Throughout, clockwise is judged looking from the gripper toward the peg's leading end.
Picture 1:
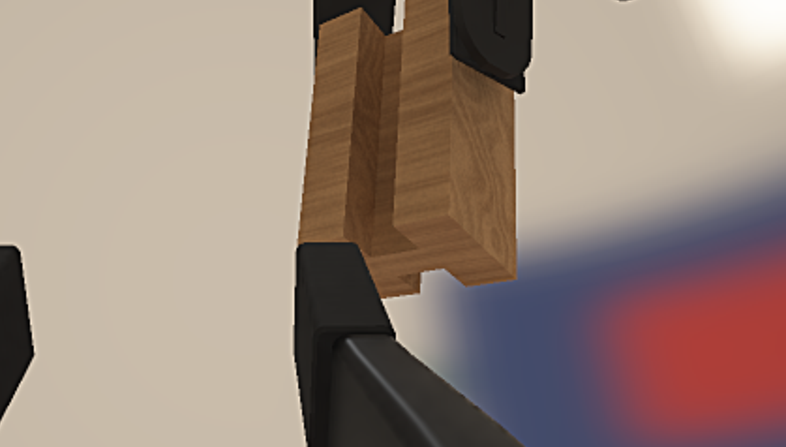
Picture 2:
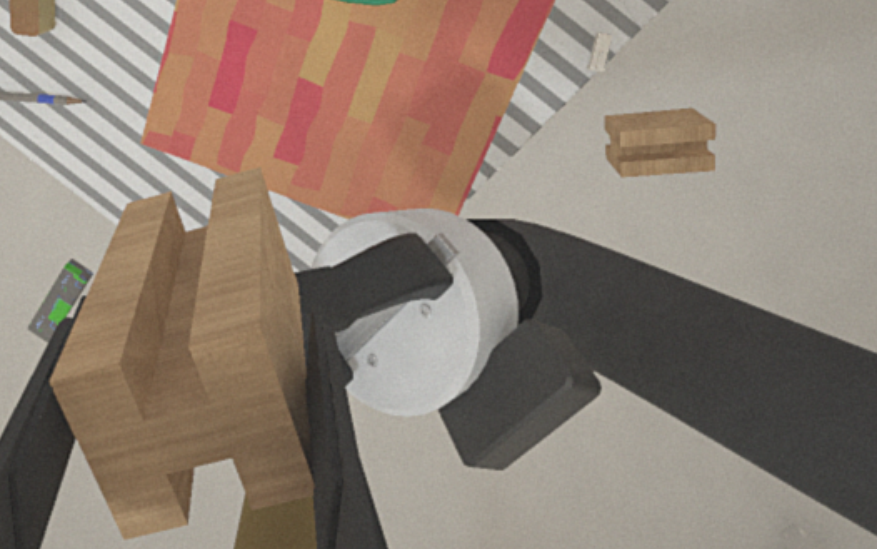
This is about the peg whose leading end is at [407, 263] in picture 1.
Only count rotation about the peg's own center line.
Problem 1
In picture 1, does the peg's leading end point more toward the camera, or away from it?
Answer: toward

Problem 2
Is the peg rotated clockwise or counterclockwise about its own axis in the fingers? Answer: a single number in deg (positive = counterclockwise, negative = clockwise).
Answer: 19.1
